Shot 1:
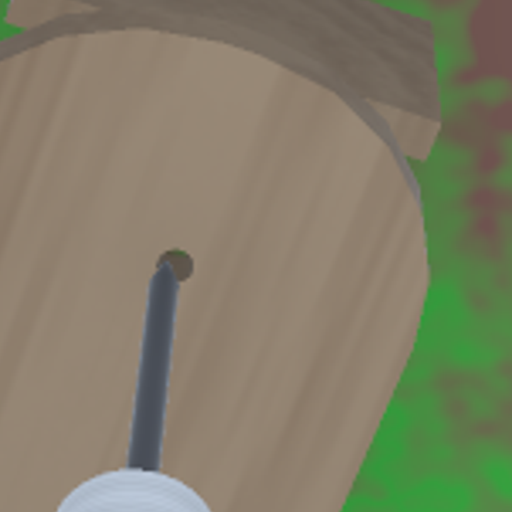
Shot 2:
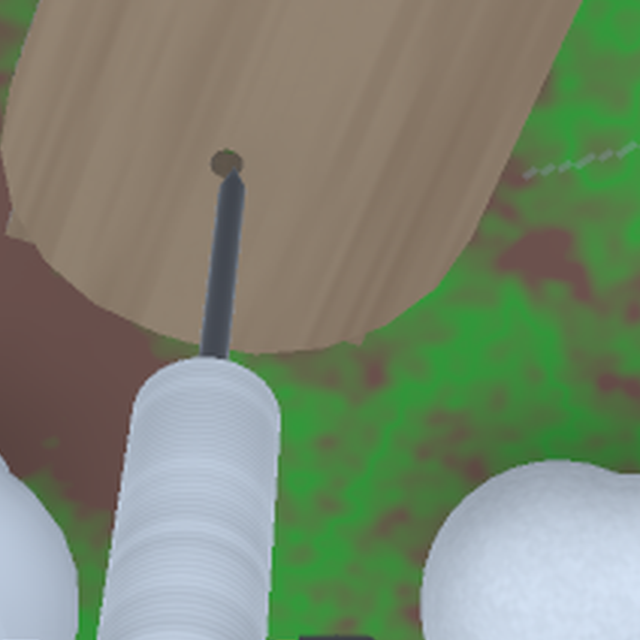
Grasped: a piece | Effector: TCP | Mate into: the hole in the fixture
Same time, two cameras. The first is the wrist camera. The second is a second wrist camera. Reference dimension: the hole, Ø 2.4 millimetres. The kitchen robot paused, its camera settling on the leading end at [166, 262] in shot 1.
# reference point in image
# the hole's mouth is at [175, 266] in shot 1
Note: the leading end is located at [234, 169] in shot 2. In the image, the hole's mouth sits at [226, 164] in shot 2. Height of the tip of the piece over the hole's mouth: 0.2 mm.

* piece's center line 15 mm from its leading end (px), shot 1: [151, 389]
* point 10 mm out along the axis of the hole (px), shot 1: [167, 345]
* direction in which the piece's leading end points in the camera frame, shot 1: [0.00, -0.41, 0.91]
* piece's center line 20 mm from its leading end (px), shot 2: [216, 326]
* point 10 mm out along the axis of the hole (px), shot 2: [216, 240]
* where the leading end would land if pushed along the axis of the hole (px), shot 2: [234, 168]
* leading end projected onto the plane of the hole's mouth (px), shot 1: [166, 261]
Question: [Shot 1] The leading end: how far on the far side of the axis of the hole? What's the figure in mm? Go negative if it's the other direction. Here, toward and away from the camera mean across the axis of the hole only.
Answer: 0
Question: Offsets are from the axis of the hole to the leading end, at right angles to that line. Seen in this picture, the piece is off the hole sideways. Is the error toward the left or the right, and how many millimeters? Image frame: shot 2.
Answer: Toward the right, 1 mm
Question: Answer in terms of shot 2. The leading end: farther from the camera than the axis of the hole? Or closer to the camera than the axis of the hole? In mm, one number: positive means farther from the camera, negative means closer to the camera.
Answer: 0
